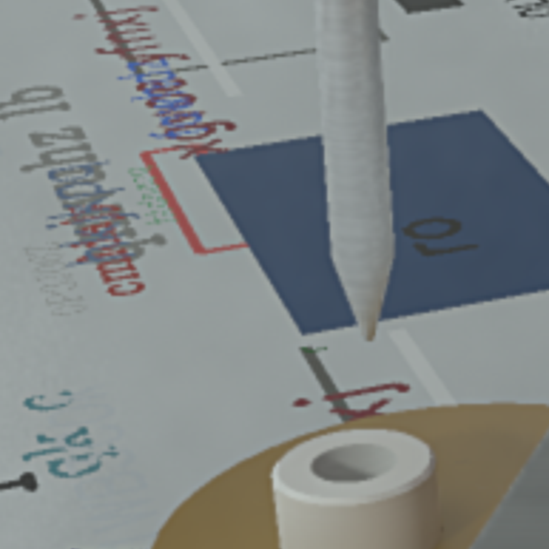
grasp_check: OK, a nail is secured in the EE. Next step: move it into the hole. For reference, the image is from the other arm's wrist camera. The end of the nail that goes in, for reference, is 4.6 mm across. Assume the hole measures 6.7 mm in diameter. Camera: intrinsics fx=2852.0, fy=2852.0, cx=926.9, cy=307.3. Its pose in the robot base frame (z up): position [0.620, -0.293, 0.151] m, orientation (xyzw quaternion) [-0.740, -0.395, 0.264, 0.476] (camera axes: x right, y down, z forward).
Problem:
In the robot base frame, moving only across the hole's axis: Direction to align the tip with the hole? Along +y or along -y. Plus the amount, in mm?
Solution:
-y, 0.9 mm
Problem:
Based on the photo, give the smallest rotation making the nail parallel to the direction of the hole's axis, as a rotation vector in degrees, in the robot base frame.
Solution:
[2, 0, 0]
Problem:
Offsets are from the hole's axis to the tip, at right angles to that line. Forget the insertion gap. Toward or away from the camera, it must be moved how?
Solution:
Away from the camera
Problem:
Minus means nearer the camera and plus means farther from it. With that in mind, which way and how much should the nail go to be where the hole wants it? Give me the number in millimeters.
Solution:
+3.0 mm
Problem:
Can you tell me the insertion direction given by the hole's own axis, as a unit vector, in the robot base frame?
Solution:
[0.00, 0.00, -1.00]
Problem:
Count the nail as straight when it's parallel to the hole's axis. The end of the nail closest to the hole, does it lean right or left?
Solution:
It leans left.
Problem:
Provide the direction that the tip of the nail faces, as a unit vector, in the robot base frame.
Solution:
[0.01, -0.03, -1.00]
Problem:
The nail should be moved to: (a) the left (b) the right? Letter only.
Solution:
a
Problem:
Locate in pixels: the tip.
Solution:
(369, 339)
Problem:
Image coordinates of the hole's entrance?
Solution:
(353, 462)
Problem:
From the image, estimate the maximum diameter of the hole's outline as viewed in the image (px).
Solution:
87 px
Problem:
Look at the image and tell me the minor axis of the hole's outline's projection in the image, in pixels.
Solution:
38 px
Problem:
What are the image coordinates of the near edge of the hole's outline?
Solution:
(355, 481)
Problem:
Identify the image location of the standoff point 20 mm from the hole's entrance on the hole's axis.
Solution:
(328, 225)
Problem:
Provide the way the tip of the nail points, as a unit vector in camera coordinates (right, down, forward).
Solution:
[-0.01, 0.92, 0.38]
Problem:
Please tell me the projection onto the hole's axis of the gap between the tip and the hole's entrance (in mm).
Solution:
11.6 mm
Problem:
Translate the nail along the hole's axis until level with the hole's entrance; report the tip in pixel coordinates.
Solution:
(383, 476)
